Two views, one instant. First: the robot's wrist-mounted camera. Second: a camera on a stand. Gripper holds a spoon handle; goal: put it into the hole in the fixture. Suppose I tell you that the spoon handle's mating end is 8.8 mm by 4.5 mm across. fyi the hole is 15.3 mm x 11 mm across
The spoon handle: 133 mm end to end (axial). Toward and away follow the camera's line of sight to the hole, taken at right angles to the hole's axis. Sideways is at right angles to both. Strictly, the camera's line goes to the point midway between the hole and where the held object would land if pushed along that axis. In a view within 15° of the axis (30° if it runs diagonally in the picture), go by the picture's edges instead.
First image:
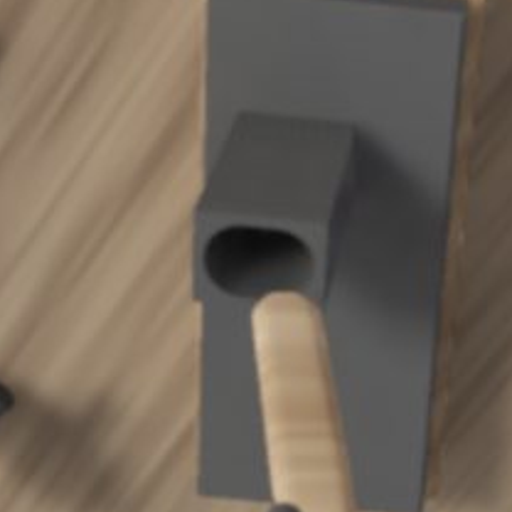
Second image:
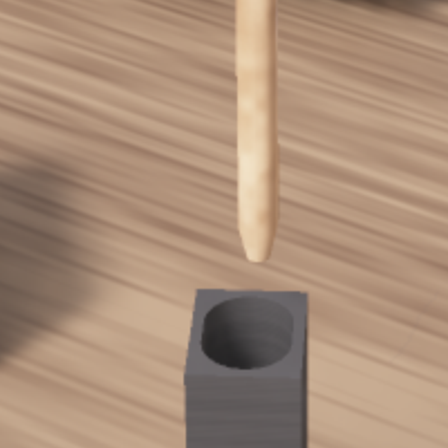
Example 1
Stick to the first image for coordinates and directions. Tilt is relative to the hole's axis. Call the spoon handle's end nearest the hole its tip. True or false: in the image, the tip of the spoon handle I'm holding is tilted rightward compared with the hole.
False

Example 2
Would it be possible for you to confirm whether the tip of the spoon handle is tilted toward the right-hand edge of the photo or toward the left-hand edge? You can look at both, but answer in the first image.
It is tilted toward the left-hand edge.

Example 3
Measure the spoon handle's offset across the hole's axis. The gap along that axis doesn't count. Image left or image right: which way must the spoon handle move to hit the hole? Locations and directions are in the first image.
Image left

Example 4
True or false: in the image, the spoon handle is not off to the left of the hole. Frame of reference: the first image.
True
